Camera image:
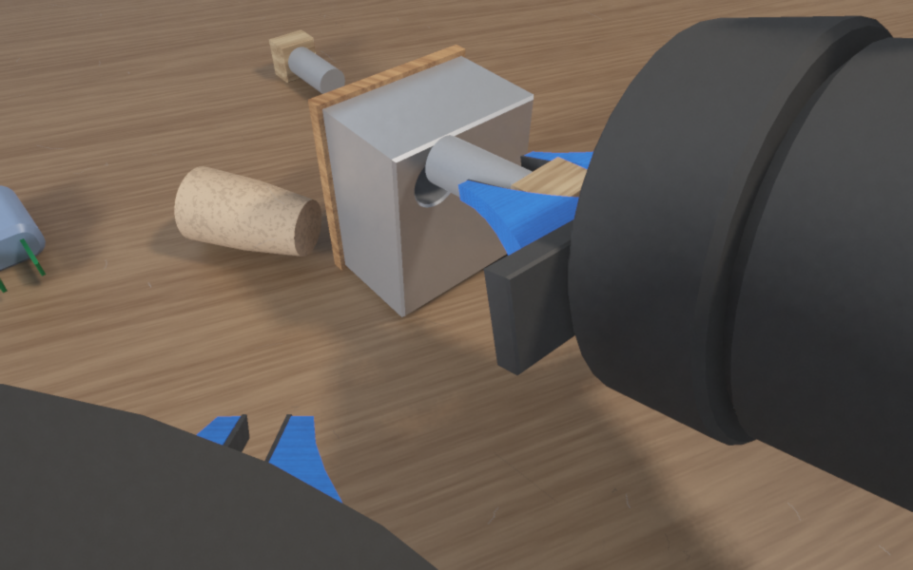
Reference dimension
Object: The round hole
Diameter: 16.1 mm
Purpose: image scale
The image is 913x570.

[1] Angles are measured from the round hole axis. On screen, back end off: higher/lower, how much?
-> Higher, 7°
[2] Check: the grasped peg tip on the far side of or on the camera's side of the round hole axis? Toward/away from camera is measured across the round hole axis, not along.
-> camera's side
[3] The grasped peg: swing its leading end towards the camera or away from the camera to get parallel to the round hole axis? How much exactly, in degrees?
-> away, 2°
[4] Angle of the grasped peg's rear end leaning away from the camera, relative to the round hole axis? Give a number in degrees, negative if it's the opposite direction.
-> 2
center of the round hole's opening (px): (436, 181)
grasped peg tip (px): (443, 159)
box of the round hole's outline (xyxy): [416, 156, 457, 205]
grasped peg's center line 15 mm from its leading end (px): (483, 179)
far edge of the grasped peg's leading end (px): (455, 168)
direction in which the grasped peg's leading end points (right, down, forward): [-0.74, -0.45, 0.50]
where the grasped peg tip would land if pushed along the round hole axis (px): (435, 154)
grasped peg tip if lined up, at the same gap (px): (444, 187)
